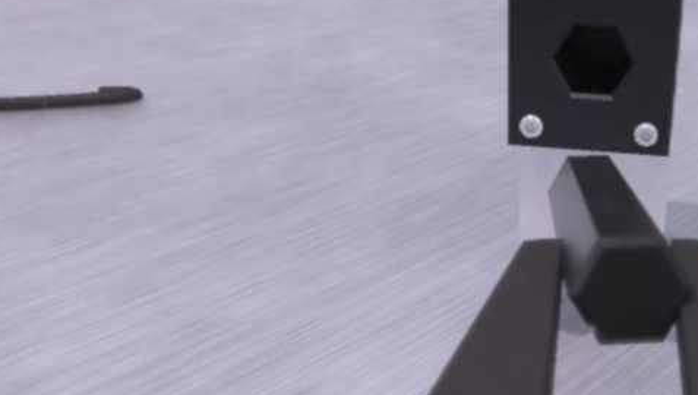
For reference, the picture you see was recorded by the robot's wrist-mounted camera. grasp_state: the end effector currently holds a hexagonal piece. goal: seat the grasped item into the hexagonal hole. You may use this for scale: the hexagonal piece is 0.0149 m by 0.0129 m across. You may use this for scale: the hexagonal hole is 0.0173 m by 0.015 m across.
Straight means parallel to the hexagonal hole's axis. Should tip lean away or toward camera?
toward
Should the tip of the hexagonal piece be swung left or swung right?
It should be swung right.
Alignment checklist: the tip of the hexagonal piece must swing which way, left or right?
right
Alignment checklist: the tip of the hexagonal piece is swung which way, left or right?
left
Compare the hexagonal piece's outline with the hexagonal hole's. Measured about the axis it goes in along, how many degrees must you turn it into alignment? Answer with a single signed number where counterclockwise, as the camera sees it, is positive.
-3 degrees
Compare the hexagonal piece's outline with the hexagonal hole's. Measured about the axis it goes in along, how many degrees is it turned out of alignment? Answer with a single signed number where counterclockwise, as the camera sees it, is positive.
+3 degrees
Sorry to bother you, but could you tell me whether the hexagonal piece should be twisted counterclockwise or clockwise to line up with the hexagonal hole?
Clockwise
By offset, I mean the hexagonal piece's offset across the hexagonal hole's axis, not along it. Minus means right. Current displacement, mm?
-5.2 mm
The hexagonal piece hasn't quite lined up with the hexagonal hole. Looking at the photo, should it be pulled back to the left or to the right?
It should be pulled back to the left.
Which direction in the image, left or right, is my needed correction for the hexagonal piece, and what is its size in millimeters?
Left, 5.2 mm
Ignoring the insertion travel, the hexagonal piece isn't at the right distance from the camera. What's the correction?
Bring it closer to the camera.
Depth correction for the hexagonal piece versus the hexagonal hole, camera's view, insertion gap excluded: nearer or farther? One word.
nearer
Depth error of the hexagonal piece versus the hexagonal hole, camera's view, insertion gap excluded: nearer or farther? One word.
farther
